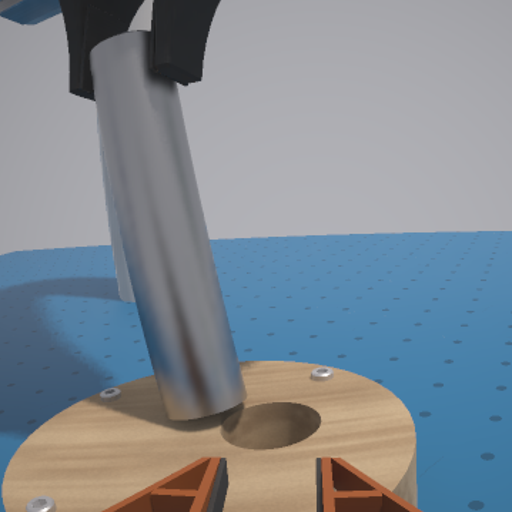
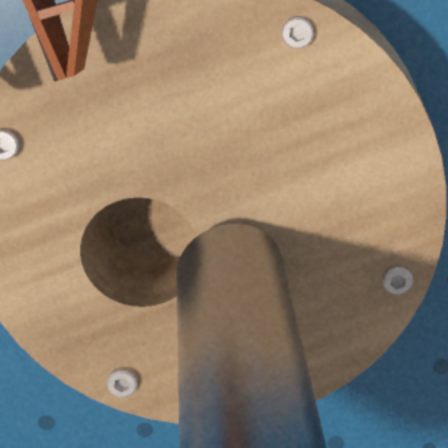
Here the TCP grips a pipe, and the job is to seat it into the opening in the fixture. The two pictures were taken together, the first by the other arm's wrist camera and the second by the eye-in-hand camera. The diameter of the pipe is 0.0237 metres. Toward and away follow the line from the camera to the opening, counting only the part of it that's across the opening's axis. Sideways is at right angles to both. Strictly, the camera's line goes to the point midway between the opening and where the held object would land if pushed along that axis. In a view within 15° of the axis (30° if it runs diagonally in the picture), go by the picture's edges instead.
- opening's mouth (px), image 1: (270, 424)
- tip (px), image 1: (206, 405)
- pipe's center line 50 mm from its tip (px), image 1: (163, 229)
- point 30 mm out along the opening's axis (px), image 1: (255, 314)
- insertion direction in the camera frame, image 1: [0.09, 0.97, 0.23]
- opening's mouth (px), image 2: (140, 252)
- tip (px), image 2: (230, 270)
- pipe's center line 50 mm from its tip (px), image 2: (250, 431)
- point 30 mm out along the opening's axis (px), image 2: (107, 322)
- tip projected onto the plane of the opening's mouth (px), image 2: (231, 265)
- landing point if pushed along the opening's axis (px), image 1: (208, 413)
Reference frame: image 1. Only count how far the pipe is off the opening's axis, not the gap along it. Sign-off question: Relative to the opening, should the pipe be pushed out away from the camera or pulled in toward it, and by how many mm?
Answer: In toward the camera, 13 mm
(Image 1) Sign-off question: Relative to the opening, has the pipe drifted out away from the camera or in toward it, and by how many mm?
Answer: Out away from the camera, 13 mm
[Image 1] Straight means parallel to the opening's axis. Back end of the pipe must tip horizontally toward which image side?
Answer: Right
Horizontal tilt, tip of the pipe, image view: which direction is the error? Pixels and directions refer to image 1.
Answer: Right
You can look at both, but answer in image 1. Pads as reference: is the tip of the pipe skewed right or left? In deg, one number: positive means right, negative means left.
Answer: +10
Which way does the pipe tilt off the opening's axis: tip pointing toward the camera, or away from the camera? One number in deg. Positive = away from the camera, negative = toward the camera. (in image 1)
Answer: -10
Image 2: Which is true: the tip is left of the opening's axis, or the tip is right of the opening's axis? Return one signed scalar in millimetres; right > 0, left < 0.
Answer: +20
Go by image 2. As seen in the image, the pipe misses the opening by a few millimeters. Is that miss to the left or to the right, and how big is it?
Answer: To the right, 20 mm
